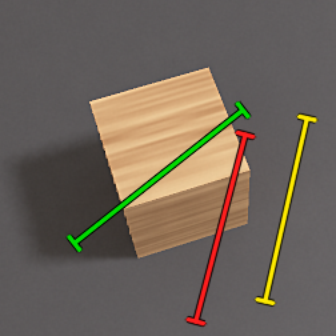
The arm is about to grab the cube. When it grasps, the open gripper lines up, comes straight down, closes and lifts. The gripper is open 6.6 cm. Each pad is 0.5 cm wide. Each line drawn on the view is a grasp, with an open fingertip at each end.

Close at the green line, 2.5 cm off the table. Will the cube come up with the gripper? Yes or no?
Yes
